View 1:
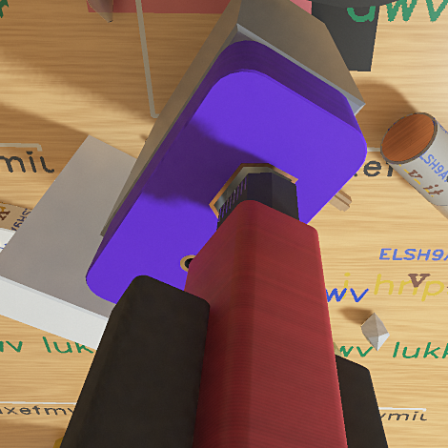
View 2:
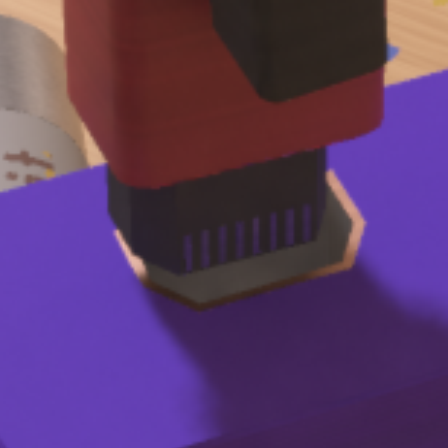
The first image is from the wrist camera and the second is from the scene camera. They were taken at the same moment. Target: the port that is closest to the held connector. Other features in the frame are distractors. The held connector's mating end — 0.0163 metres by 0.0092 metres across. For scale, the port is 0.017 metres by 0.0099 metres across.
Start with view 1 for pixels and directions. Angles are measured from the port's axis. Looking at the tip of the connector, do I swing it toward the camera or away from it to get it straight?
Away
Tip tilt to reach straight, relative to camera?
3.5° away from the camera.
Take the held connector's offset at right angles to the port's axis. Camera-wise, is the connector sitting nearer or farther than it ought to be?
nearer
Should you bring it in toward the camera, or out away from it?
Out away from it
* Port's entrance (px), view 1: [248, 196]
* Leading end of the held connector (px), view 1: [253, 199]
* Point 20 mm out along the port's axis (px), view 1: [244, 285]
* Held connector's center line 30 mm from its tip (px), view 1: [245, 374]
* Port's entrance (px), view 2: [249, 244]
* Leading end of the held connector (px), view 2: [226, 226]
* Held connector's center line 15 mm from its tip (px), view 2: [223, 69]
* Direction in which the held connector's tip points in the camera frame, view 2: [0.02, 0.82, 0.57]
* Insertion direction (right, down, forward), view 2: [0.07, 0.80, 0.60]
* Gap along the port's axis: 2 mm
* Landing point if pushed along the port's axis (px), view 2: [227, 249]
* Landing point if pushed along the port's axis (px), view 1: [253, 191]
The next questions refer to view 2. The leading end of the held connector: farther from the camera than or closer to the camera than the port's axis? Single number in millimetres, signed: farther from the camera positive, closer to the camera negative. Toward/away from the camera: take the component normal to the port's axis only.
0
